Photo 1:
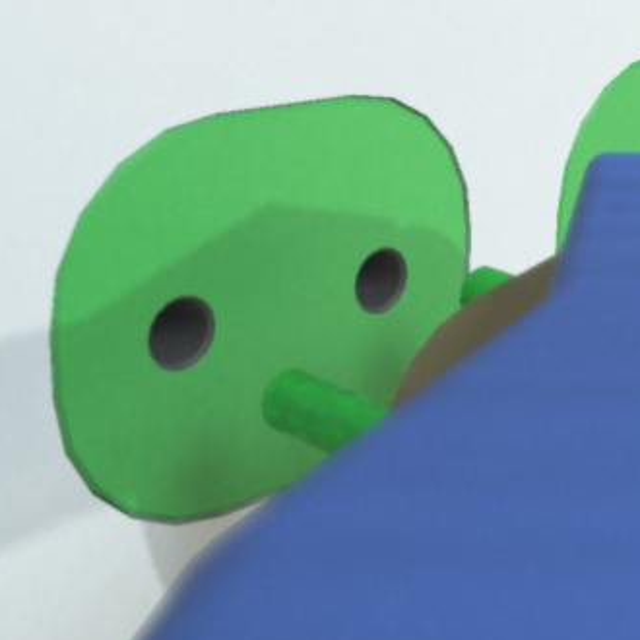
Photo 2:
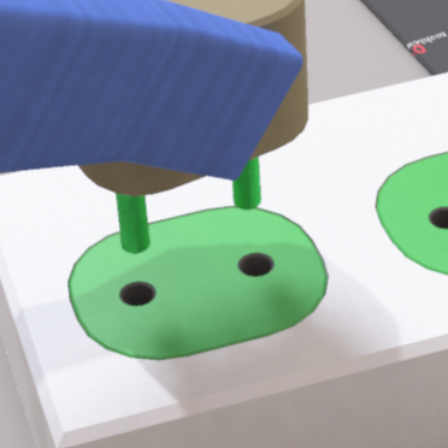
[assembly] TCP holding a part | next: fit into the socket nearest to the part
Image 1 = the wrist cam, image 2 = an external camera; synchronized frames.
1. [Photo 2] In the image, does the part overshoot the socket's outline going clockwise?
No.
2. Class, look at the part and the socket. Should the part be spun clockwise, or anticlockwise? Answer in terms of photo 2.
clockwise
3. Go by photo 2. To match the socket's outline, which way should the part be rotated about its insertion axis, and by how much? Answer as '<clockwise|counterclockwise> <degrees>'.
clockwise 11.3
